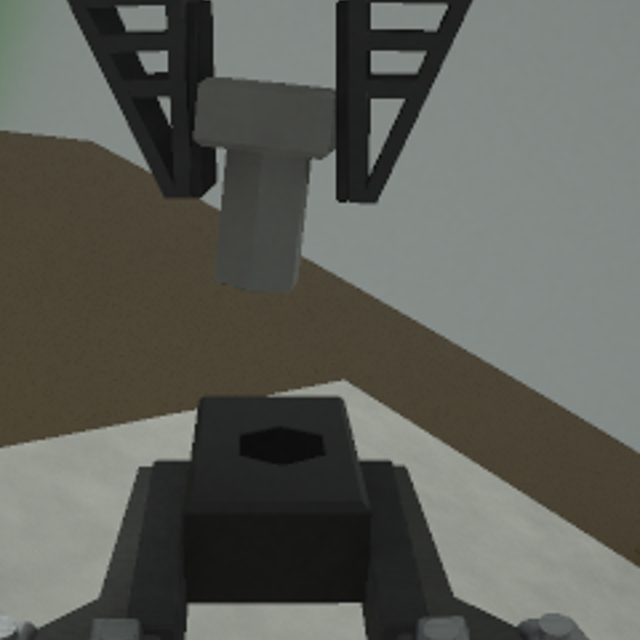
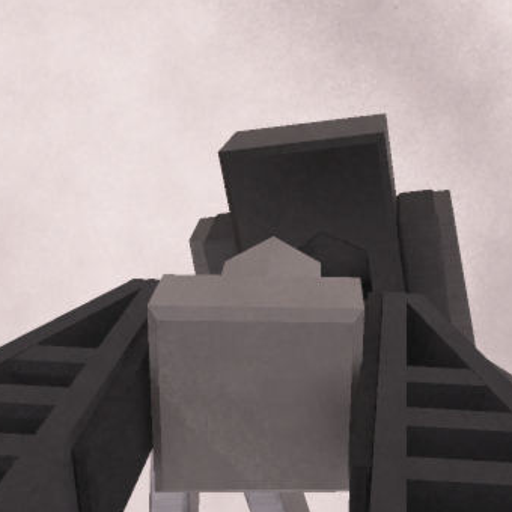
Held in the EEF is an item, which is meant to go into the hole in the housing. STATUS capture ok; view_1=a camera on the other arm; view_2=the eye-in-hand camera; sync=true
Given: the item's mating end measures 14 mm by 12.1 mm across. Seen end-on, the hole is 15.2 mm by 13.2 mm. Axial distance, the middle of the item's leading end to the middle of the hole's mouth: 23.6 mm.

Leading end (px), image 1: (256, 282)
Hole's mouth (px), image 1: (281, 444)
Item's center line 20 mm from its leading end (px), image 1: (269, 155)
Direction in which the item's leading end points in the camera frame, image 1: [-0.10, 0.95, 0.31]
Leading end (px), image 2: (273, 287)
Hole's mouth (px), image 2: (328, 278)
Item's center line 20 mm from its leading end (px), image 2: (263, 355)
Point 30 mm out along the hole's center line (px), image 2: (308, 369)
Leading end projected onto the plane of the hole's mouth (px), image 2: (295, 227)
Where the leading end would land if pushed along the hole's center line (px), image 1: (256, 422)

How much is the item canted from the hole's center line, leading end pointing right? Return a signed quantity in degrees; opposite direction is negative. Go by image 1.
-6

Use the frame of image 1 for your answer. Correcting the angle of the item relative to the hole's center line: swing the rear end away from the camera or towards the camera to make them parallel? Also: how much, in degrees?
Towards, 1°

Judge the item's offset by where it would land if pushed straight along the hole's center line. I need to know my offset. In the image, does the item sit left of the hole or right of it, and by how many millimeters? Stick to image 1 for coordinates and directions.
Left of it, 4 mm

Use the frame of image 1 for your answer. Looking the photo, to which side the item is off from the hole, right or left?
Left

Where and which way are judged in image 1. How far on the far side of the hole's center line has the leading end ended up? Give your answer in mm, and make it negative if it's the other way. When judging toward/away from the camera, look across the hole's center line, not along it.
9

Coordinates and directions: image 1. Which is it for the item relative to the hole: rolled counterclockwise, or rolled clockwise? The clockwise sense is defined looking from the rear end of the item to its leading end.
Clockwise
